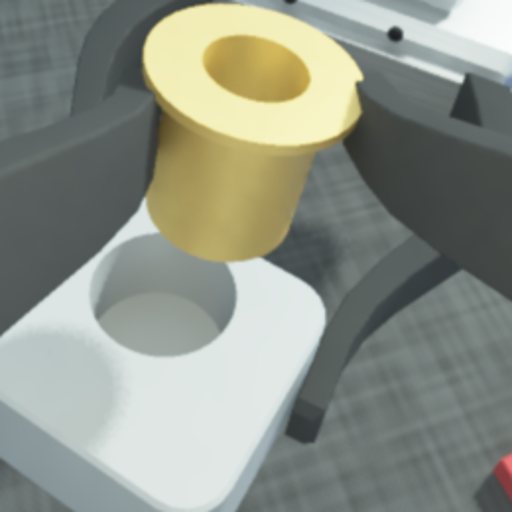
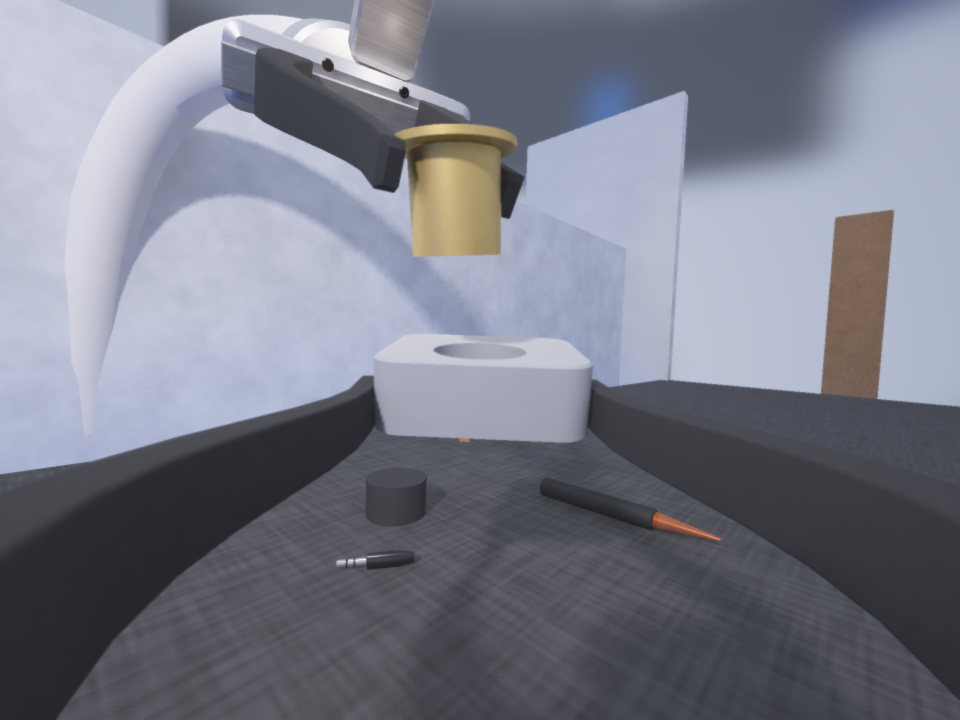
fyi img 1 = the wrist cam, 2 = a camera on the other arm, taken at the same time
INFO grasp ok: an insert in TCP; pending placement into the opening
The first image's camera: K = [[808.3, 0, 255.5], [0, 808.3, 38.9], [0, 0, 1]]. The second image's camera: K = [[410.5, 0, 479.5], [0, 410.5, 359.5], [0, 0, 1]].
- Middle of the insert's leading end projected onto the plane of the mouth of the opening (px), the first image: (201, 303)
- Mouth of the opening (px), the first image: (164, 290)
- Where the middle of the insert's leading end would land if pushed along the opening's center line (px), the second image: (455, 350)
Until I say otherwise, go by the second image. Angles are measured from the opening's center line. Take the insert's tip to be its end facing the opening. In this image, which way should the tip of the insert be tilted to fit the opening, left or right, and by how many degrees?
Left, 3 degrees
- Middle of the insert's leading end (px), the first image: (218, 203)
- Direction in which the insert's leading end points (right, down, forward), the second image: [0.02, 0.97, 0.26]
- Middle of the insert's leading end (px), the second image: (457, 255)
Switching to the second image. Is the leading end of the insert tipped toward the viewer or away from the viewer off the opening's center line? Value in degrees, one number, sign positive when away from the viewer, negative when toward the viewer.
4
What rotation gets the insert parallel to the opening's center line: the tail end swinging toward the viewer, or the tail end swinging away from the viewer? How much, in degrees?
Away, 4 deg
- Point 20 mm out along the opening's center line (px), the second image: (482, 283)
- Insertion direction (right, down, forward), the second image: [-0.03, 0.98, 0.20]
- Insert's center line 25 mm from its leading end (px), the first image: (250, 89)
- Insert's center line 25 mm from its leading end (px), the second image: (454, 159)
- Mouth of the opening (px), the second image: (479, 350)
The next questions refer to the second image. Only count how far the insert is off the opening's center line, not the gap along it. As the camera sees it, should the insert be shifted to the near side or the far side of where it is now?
the far side
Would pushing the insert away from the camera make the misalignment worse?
No
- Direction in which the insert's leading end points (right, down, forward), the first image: [-0.22, 0.81, 0.55]
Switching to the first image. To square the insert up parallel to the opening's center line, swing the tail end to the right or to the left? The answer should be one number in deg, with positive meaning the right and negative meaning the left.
-4
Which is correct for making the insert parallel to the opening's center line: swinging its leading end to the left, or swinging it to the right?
Right
